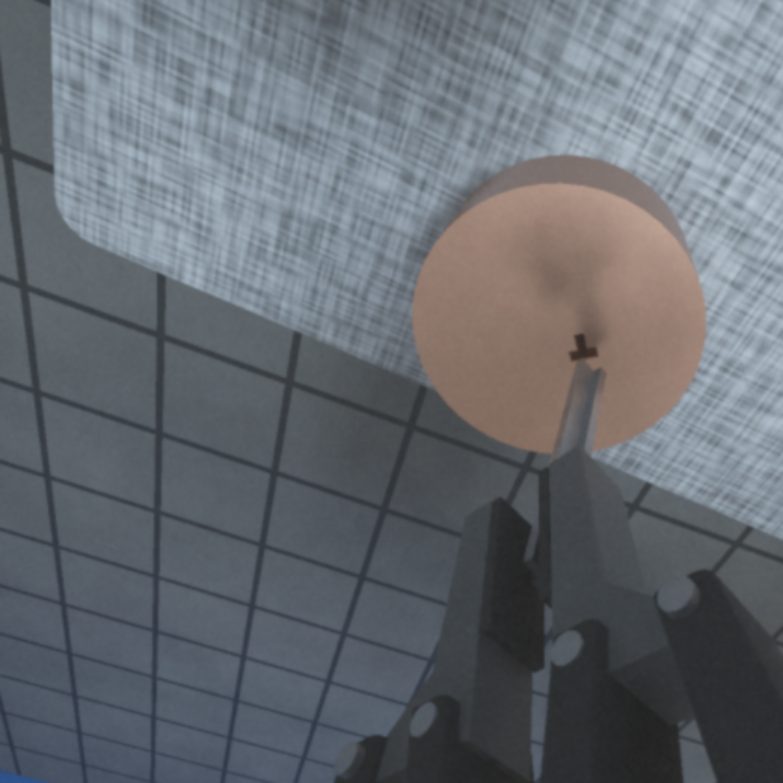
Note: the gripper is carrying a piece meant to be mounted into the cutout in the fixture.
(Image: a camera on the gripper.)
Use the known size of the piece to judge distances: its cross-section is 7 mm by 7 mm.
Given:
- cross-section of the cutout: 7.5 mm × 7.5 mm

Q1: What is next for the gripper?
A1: Swing the piece's tail end 5.2° to the right, pivoting on its tip. Twist it 24.1° clockwise, as seen from its tail end. Move the piece 1.9 mm to the left and 1.7 mm nearer to the camera. Then guide it straight in.
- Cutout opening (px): (581, 346)
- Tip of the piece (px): (587, 369)
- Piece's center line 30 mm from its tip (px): (571, 438)
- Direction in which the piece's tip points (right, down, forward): [0.18, -0.59, 0.78]
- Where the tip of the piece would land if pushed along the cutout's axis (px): (588, 353)
